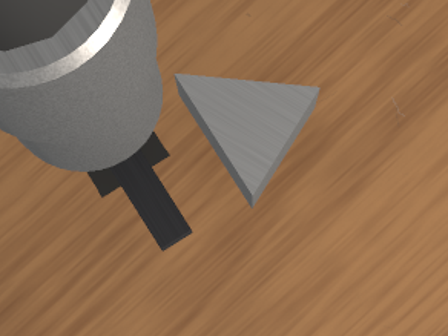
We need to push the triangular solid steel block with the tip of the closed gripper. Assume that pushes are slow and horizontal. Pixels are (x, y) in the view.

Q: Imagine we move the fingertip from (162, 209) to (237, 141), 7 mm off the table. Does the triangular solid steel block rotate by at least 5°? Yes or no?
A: No
